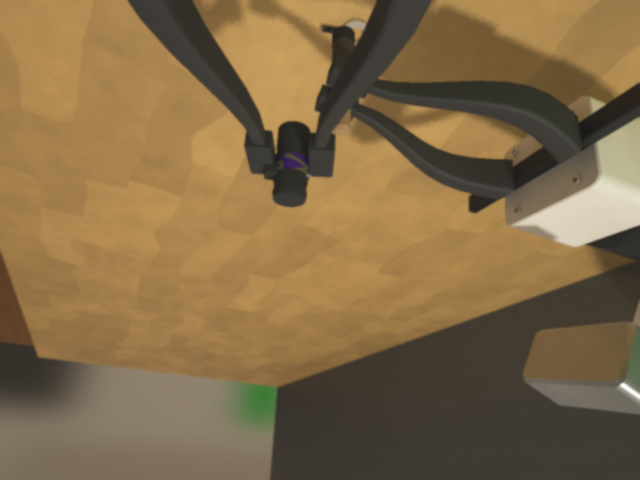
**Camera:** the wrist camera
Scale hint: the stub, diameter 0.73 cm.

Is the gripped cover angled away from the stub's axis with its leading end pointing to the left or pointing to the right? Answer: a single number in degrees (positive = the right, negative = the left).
0

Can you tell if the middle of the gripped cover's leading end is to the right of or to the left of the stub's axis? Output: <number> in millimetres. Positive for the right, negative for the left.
-20

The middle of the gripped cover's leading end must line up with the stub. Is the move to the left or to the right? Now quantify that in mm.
right, 20 mm

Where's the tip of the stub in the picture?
x=341, y=131

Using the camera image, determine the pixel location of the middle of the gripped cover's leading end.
x=294, y=130

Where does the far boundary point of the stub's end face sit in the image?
x=341, y=136

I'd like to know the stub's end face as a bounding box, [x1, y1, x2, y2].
[334, 127, 348, 136]

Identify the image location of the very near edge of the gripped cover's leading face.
x=293, y=120

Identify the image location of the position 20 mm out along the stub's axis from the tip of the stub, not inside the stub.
x=340, y=173

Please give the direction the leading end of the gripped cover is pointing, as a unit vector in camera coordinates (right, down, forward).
[0.04, -0.93, 0.36]

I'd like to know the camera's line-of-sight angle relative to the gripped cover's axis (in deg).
53 degrees

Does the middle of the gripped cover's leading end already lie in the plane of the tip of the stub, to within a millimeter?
yes

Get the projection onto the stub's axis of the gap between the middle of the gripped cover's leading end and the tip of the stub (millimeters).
1 mm

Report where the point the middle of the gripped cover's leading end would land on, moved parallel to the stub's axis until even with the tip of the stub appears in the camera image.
x=294, y=129
